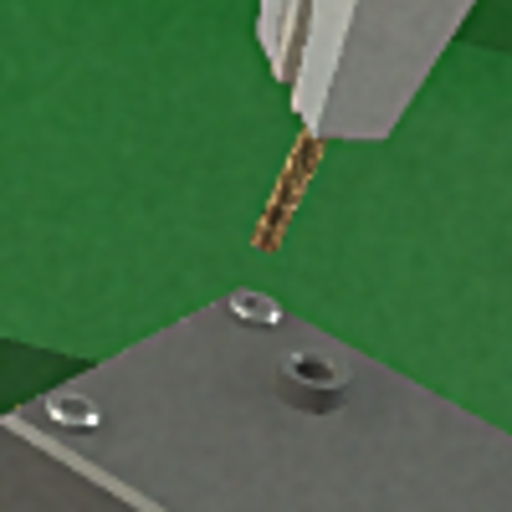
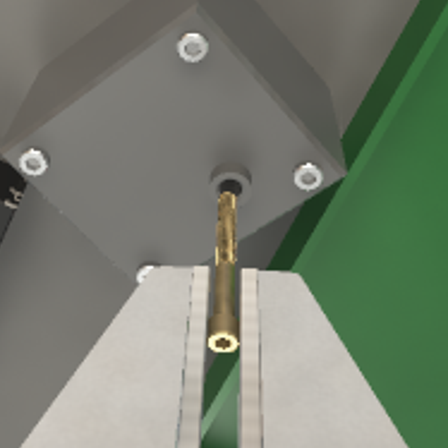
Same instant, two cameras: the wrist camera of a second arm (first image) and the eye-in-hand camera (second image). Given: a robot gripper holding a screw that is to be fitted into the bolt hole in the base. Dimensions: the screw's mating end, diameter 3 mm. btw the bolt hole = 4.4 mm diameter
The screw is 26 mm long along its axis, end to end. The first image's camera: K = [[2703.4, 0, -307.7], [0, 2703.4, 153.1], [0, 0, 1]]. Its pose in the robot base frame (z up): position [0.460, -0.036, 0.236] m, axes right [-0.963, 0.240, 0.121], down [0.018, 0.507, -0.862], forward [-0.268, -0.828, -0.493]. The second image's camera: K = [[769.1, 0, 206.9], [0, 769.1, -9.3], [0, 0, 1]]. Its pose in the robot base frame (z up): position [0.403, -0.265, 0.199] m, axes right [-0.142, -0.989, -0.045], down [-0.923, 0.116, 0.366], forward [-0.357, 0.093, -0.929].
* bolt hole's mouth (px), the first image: [314, 366]
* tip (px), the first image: [263, 245]
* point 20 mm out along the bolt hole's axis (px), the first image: [359, 210]
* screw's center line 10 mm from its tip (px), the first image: [301, 165]
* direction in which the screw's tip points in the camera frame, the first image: [-0.29, 0.84, 0.46]
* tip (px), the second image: [227, 198]
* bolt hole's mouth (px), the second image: [230, 190]
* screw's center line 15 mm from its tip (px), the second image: [225, 275]
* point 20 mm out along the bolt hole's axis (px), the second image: [228, 265]
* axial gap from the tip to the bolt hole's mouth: 15 mm
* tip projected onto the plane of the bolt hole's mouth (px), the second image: [229, 146]
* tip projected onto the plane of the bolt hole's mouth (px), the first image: [231, 365]

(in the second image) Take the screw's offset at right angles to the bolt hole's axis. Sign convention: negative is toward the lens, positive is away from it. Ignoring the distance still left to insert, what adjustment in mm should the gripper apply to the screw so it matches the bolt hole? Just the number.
10

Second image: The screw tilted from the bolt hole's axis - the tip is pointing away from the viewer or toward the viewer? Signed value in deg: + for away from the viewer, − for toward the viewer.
-9.9

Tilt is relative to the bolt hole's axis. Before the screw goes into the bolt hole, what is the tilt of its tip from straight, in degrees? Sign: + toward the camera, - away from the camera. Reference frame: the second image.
+9.9°

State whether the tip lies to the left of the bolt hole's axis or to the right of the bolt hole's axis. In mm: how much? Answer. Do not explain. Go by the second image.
1 mm left

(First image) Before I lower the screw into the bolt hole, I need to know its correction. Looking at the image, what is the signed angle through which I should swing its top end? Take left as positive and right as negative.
9.0°

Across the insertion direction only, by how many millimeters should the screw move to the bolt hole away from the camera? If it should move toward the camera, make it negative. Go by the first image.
+4 mm
